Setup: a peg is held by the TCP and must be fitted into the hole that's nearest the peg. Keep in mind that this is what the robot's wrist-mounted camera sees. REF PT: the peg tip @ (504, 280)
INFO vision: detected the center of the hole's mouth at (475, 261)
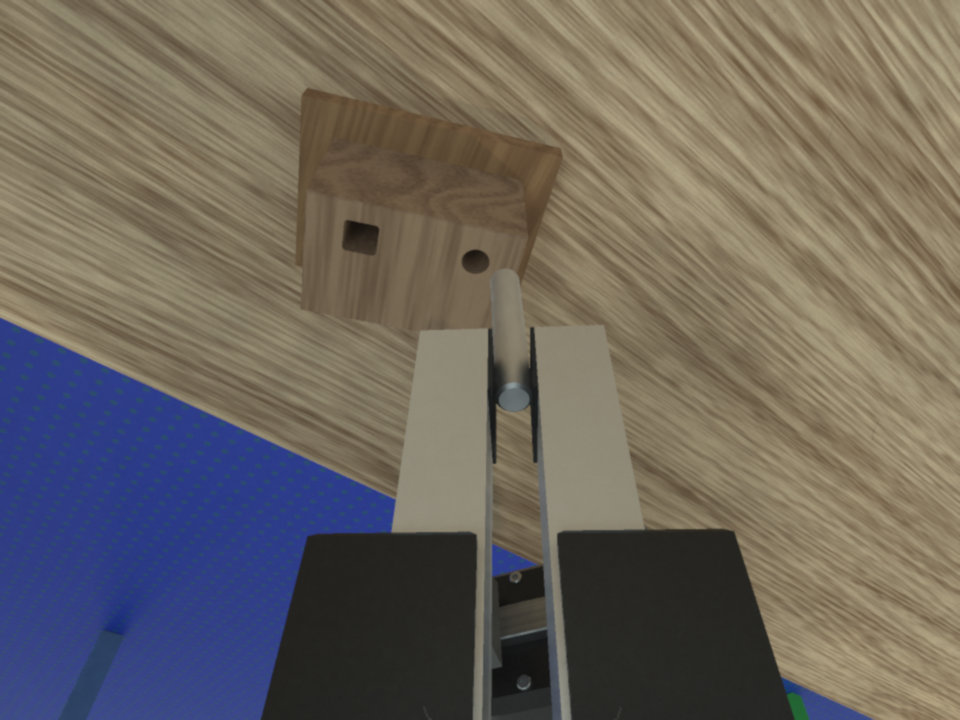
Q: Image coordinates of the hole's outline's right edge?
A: (489, 261)
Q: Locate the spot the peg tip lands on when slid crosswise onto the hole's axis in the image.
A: (474, 286)
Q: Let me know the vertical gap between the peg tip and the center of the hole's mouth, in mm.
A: 11.9 mm
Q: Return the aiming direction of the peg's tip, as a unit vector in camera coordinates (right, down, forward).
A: [0.00, -0.59, 0.81]
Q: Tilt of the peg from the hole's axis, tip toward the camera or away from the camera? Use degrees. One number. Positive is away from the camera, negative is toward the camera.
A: 5
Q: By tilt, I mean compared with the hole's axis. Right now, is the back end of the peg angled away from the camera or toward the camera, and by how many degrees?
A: Toward the camera, 5 degrees
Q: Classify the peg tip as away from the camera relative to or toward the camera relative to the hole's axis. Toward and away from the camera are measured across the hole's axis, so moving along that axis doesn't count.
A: toward
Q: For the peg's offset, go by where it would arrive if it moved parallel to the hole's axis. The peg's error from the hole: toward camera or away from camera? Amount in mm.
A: Toward camera, 2.0 mm.
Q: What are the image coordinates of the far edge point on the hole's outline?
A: (475, 273)
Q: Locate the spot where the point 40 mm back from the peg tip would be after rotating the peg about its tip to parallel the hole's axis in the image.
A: (508, 391)
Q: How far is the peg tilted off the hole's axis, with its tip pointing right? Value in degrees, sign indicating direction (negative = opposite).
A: -1
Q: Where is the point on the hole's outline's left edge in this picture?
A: (461, 262)
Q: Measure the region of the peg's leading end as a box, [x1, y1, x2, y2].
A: [493, 269, 516, 290]
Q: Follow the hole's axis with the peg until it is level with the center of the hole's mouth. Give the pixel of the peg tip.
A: (503, 255)
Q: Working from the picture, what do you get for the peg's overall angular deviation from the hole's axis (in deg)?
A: 5°
